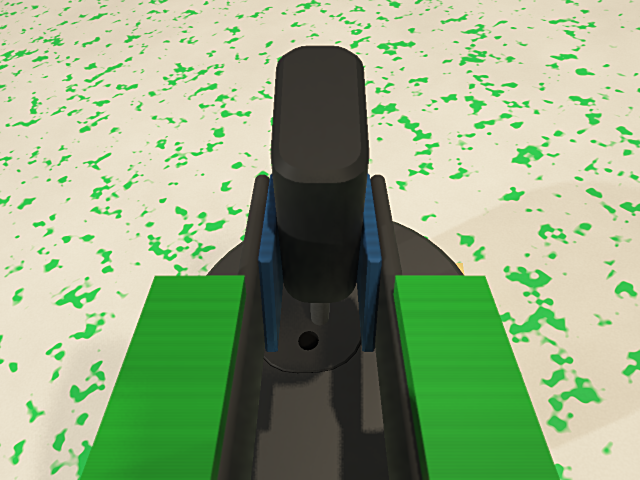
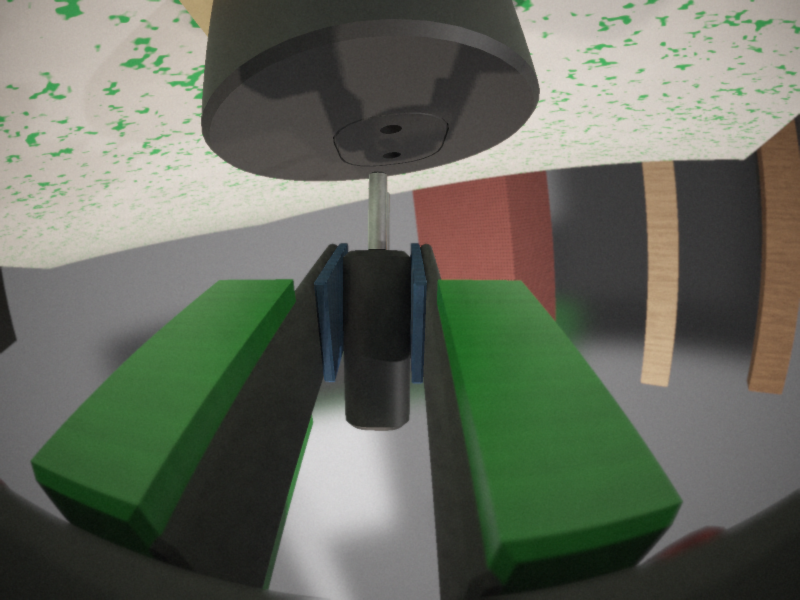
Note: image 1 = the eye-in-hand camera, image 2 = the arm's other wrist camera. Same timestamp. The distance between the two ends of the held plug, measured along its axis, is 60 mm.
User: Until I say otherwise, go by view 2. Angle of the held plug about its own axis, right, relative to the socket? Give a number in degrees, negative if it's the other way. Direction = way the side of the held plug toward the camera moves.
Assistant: -1
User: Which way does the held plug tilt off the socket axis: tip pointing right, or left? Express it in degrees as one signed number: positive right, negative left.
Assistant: 7
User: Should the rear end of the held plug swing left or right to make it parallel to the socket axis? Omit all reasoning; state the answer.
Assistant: right
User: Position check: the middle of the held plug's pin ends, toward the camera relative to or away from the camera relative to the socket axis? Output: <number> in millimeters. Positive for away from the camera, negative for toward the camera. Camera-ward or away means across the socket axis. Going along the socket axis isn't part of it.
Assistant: 0.9
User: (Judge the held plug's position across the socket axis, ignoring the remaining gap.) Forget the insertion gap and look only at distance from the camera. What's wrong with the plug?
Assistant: Too far from the camera.
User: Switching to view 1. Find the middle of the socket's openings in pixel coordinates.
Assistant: (309, 307)
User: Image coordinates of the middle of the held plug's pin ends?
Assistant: (319, 284)
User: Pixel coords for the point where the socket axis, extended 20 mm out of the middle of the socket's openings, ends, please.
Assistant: (297, 268)
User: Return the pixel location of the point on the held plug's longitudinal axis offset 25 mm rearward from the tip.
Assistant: (319, 225)
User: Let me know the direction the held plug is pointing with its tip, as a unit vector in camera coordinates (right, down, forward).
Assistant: [0.00, 0.56, 0.83]
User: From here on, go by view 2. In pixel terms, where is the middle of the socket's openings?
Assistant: (391, 143)
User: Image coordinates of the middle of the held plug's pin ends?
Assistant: (380, 183)
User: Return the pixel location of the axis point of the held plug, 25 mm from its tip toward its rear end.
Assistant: (379, 278)
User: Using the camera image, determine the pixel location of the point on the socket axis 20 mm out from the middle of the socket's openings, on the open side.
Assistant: (400, 215)
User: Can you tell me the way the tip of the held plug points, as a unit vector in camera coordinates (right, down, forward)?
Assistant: [0.01, -1.00, -0.05]
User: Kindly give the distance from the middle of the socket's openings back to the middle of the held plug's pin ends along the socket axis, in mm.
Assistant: 10.6
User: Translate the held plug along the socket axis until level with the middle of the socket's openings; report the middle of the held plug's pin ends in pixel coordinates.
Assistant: (375, 146)
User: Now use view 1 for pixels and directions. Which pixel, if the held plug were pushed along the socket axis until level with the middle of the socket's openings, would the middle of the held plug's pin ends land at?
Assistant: (325, 303)
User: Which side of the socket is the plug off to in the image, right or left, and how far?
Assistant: Right, 4.3 mm
